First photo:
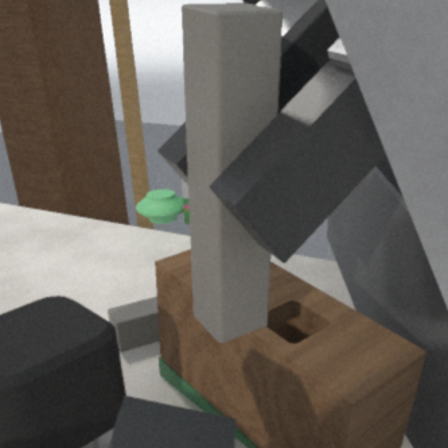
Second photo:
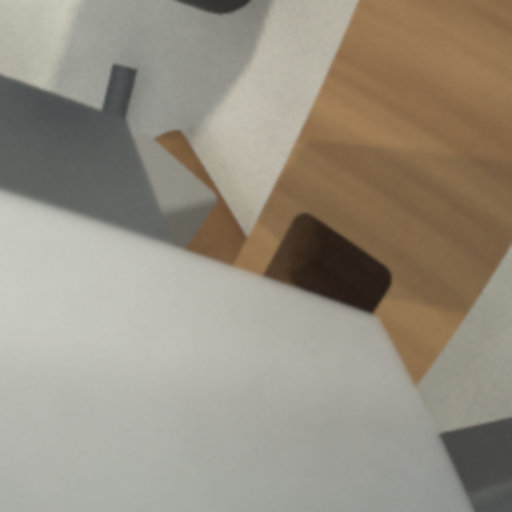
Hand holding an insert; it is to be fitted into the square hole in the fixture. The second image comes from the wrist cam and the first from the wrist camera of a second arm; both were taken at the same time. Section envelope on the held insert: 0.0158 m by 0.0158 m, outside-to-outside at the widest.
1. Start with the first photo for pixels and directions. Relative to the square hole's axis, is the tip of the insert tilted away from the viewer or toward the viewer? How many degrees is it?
1 degree away
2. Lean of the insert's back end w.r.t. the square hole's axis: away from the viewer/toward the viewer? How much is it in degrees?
1 degree toward
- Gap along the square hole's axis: 11 mm
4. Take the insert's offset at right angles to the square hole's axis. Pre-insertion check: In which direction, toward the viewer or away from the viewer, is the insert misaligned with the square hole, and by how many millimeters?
Toward the viewer, 18 mm
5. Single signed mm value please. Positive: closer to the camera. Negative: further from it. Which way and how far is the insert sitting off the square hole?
18
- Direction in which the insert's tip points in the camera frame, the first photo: [-0.04, 0.85, 0.52]
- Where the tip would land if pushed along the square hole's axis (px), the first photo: (229, 352)
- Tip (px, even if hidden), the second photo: (156, 204)
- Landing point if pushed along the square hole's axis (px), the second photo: (192, 195)
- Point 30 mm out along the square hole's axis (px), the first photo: (301, 237)
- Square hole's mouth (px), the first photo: (293, 320)
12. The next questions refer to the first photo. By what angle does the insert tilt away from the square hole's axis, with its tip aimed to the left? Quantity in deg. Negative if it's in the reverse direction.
-1
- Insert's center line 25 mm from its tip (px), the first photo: (230, 242)
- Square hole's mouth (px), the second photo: (319, 289)
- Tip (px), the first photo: (230, 320)
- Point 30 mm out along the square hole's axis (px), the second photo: (235, 348)
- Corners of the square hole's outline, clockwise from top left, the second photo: (299, 206), (398, 274), (336, 369), (247, 302)
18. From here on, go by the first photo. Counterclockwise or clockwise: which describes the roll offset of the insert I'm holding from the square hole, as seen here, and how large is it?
Clockwise, 8°.
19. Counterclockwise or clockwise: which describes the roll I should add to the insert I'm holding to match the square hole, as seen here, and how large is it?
Counterclockwise, 8°.
